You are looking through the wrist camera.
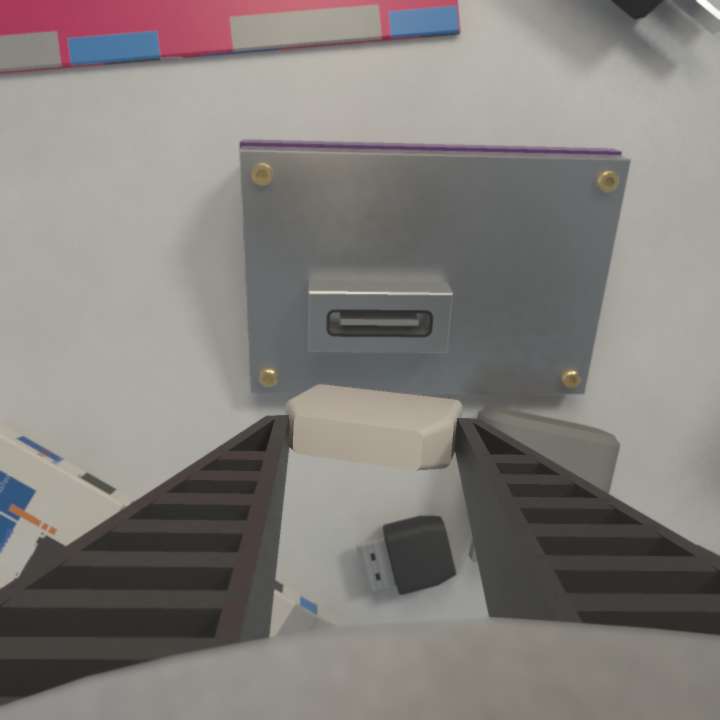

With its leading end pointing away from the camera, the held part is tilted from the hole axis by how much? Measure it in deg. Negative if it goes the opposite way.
20

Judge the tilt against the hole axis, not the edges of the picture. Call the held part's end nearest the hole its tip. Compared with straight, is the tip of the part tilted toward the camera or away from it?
The tip is tilted 20° away from the camera.
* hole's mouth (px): (379, 323)
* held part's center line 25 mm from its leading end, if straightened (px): (408, 483)
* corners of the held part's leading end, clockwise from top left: (330, 384), (460, 399), (458, 427), (328, 411)

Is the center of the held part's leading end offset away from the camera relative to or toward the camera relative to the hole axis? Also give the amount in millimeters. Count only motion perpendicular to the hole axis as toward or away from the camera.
toward, 1.9 mm

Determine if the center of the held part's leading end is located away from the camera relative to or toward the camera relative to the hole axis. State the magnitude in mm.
toward, 1.9 mm
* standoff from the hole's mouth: 46.6 mm
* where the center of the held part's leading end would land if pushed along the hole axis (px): (375, 317)
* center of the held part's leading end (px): (392, 405)
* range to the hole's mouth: 16.8 cm

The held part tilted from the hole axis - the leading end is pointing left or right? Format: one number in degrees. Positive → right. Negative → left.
14

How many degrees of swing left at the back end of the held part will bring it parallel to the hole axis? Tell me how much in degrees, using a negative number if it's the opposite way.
-14
